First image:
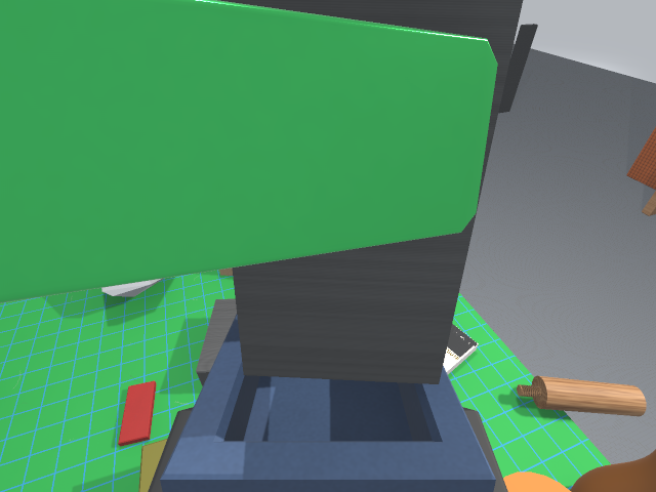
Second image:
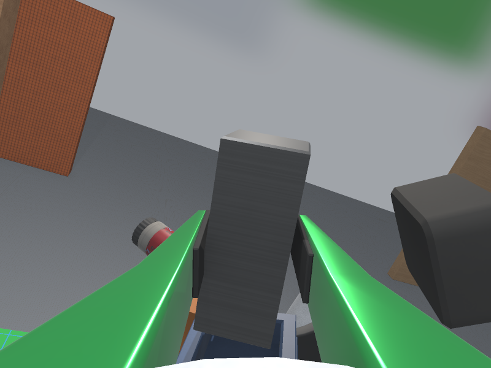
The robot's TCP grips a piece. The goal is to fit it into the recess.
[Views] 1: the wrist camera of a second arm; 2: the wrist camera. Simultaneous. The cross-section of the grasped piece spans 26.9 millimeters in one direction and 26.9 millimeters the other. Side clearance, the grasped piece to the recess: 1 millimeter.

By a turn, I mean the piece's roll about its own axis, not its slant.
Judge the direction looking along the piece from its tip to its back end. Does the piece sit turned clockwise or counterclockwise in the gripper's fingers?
Counterclockwise

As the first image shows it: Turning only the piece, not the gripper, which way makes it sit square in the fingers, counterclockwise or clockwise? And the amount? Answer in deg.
9° counterclockwise

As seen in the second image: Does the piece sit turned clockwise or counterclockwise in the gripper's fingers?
Clockwise

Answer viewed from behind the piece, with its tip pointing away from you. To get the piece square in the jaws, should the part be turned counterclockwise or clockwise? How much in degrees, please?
9° counterclockwise
